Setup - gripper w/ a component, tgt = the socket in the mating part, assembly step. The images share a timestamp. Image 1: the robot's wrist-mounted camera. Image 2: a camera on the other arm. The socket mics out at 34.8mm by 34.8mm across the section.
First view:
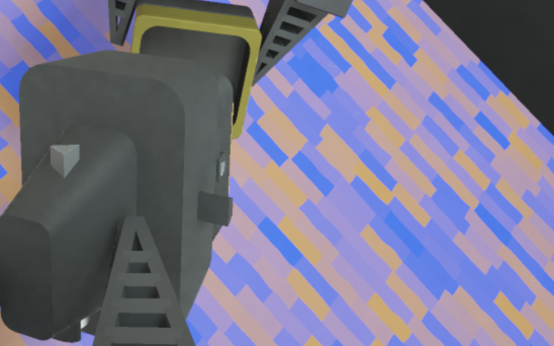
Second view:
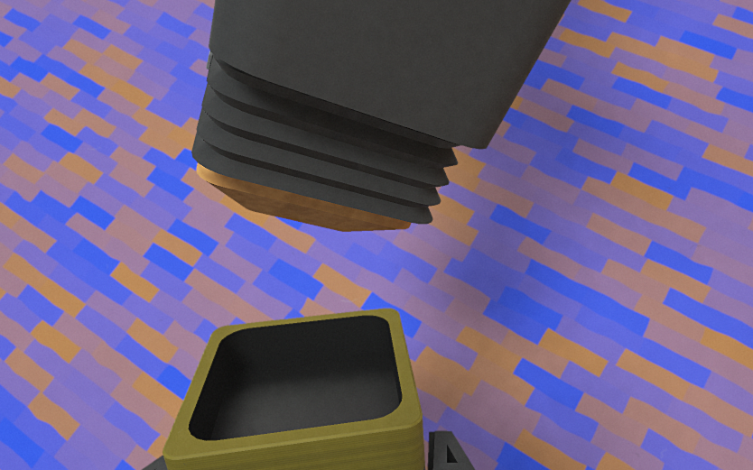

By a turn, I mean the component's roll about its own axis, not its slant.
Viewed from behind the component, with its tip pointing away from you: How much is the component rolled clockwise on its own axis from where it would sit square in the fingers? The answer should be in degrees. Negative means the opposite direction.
3

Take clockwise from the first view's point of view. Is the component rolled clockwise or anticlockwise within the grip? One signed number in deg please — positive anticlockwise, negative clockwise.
-3
